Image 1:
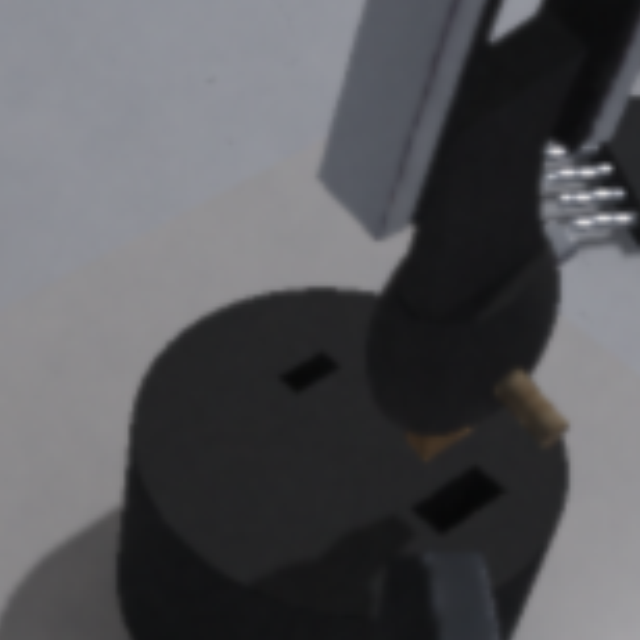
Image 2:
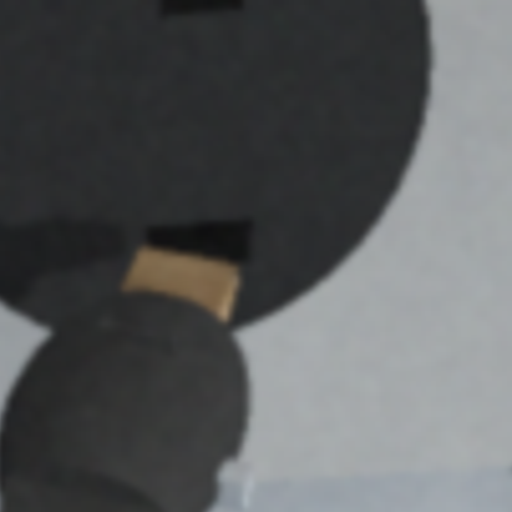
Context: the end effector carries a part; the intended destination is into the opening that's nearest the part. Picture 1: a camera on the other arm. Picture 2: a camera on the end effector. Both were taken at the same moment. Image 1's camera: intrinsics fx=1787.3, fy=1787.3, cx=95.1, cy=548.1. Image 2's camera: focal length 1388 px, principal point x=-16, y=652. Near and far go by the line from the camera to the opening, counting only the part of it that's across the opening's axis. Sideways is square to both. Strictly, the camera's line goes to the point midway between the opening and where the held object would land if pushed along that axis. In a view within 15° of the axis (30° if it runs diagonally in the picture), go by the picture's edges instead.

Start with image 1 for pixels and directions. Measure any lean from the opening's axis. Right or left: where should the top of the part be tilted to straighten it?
right
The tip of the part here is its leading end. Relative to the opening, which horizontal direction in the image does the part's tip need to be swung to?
Left
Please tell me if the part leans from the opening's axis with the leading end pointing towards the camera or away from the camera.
away
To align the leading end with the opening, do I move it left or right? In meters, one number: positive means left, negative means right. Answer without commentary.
-0.0043
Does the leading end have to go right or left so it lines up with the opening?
right
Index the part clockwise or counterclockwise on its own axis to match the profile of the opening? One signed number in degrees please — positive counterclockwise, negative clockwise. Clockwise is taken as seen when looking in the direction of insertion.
+6
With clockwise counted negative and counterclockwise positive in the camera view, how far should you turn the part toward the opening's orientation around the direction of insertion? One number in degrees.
+6°
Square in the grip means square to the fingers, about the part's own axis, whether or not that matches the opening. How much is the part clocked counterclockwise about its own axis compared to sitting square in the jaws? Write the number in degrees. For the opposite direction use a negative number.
+1
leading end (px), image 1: x=448, y=426
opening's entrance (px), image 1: x=458, y=499
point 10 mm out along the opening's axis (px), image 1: x=473, y=453
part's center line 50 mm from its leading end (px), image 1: x=473, y=238
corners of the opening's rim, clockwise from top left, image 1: x=410, y=508, x=475, y=464, x=506, y=491, x=441, y=535
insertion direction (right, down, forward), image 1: [-0.05, 0.61, 0.79]
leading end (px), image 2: x=187, y=272
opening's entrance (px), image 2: x=197, y=246
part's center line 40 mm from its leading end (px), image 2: x=95, y=490
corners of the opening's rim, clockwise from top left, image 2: x=144, y=227, x=250, y=219, x=248, y=264, x=145, y=272
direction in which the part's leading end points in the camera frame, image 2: [0.32, -0.73, 0.61]
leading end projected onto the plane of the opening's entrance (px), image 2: x=176, y=222
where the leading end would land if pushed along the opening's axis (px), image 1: x=428, y=493
